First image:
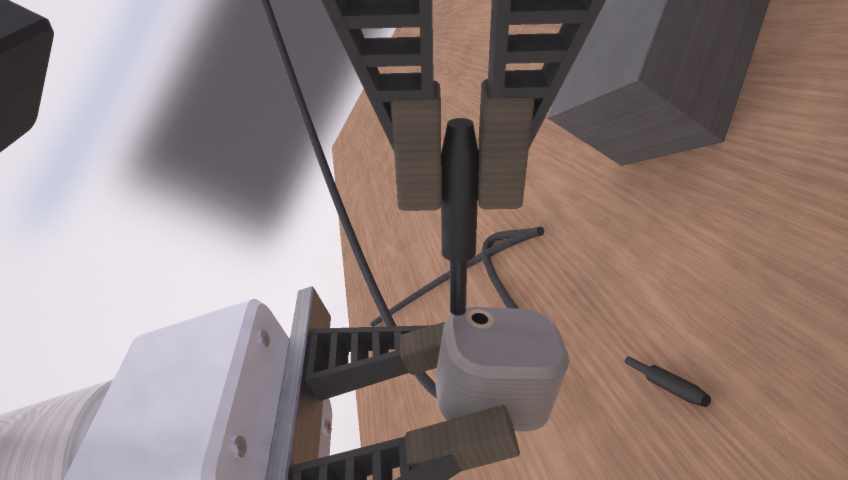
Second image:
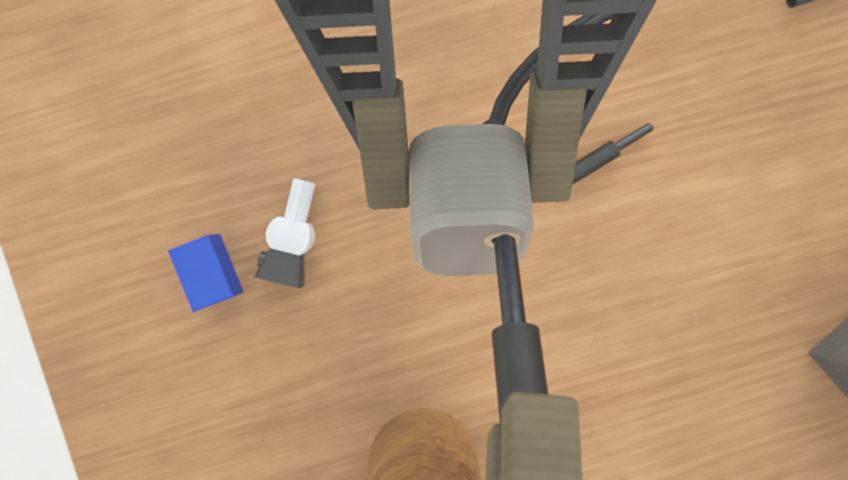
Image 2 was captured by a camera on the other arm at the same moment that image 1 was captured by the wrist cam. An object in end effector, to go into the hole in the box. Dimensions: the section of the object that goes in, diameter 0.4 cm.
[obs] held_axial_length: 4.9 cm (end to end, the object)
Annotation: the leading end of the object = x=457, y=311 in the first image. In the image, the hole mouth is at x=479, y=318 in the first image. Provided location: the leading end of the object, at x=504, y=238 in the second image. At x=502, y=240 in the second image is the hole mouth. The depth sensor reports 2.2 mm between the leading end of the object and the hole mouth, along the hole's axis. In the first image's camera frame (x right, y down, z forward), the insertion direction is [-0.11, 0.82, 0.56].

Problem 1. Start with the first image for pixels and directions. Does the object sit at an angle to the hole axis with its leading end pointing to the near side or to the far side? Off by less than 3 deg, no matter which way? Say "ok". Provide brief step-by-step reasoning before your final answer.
Leading end at x=457, y=311
30 mm back along its center line: x=459, y=206
If it were straight, that would be at x=477, y=207
The difference has a component of 2.1 px to the near side
At about 2.32 px/mm, that's 2.1 / 2.32 = 0.9 mm
Its tail end leans asin(0.9 / 30) = 2° that way, so its leading end points to the far side
Final answer: ok
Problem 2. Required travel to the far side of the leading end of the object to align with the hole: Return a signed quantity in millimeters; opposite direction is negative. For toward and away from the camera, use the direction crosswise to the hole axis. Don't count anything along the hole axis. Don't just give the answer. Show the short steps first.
The first image: leading end at x=457, y=311, hole at x=479, y=318
The second image: leading end at x=504, y=238, hole at x=502, y=240
Let g be the gap along the axis, d the offset away from the first image's camera, and s the offset to the right in the first image
s ≈ -5.6 mm
In the first image it looks 0.4 mm out along the axis: 0.76 g + 0.65 d + 0.02 s = 0.4
In the second image it looks 0.4 mm across the axis (right is positive): 0.92 d - 0.38 s = 0.4
Solving: g = 2.3 mm, d = -1.9 mm
Final answer: 1.9
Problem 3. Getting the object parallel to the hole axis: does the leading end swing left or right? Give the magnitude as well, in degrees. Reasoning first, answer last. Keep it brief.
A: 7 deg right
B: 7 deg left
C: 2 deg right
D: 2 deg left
Leading end at x=457, y=311
30 mm back along its center line: x=459, y=206
If it were straight, that would be at x=477, y=207
The difference has a component of 18.2 px left
At about 4.66 px/mm, that's 18.2 / 4.66 = 3.9 mm
Its tail end leans asin(3.9 / 30) = 7° that way, so its leading end points right
Final answer: B
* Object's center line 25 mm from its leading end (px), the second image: x=520, y=373
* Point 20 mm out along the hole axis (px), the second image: x=511, y=343
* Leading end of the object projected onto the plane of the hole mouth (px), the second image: x=503, y=227
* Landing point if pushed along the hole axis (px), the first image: x=456, y=318
